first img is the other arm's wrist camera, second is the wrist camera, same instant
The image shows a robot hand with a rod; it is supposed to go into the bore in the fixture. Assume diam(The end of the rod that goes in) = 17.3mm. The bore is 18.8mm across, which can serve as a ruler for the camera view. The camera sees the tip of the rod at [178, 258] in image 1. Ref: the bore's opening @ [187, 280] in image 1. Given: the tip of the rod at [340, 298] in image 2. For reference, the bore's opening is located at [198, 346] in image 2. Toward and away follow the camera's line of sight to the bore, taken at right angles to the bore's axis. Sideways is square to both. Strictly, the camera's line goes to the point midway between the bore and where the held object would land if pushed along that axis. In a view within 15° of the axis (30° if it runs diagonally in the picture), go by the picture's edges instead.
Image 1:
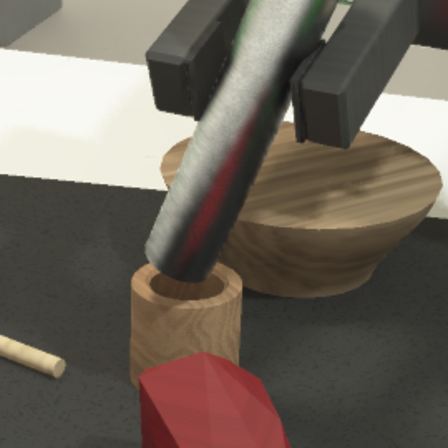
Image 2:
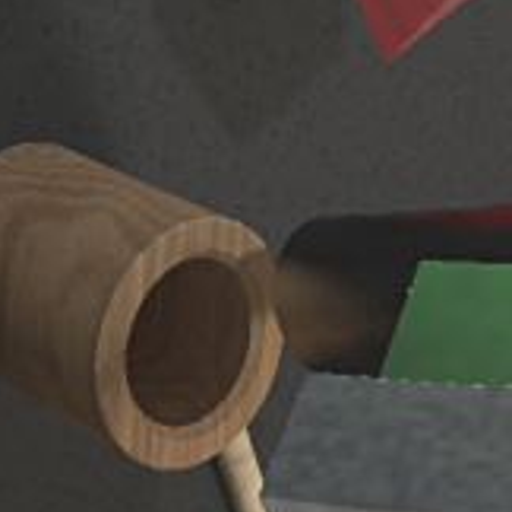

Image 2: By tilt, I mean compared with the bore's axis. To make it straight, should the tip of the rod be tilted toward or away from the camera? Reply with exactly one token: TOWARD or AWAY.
TOWARD
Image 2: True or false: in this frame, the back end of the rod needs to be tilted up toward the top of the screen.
False
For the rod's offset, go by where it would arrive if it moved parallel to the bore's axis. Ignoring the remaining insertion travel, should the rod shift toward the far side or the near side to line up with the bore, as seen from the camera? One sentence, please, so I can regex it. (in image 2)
It should shift toward the near side.
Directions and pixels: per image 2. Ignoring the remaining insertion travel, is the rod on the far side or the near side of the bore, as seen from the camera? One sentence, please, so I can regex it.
It is on the far side.
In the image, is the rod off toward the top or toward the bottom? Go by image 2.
Top
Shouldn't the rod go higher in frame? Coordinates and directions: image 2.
No
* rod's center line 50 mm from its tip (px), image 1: [254, 88]
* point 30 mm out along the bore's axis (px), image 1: [190, 170]
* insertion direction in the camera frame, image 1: [-0.02, 0.93, 0.38]
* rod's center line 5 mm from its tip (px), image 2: [373, 298]
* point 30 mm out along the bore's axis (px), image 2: [443, 449]
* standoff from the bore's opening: 11.5 mm
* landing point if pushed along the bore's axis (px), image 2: [254, 265]
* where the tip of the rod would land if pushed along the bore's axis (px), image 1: [177, 301]
